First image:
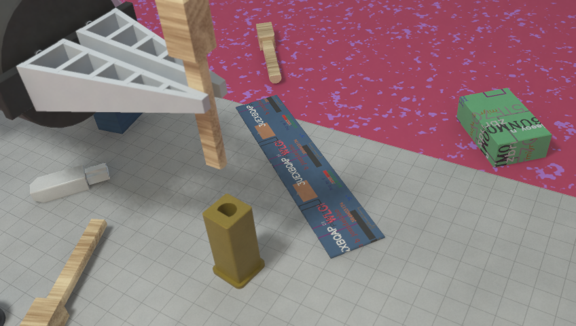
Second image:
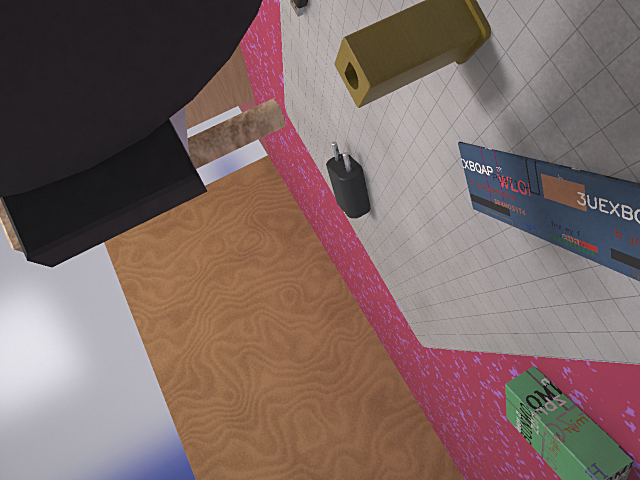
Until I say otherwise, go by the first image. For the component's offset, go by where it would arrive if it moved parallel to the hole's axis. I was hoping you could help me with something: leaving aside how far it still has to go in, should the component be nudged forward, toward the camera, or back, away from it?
forward
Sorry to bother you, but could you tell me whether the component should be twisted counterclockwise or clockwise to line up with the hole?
Clockwise
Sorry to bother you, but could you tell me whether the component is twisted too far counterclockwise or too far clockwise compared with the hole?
Counterclockwise
